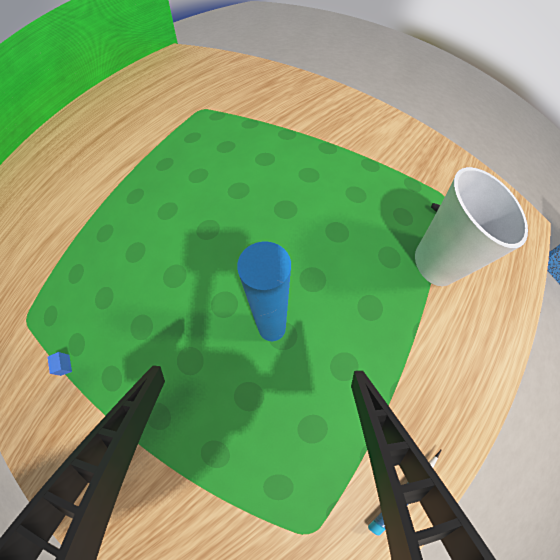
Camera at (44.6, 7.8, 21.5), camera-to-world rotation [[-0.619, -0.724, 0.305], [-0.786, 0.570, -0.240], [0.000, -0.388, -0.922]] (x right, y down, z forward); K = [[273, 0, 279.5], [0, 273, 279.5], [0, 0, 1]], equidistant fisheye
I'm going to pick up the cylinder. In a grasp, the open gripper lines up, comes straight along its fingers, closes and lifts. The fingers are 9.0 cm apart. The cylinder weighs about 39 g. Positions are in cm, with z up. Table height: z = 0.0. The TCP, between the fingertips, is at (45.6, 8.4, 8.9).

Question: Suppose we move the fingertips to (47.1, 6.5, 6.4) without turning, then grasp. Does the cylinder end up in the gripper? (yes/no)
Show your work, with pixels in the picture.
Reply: Open fingertips: (192, 336) and (348, 337)
Their height above the table: 6.4 cm
Way in: clear.
Between the pads: nothing. They close 0.9 cm to the side of it.
Answer: no

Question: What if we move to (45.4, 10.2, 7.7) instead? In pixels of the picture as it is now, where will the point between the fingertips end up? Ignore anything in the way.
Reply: (231, 404)

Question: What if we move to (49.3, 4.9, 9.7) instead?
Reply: (265, 269)

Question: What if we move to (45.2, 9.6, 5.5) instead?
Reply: (248, 399)

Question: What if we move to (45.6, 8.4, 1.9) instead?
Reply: (263, 383)
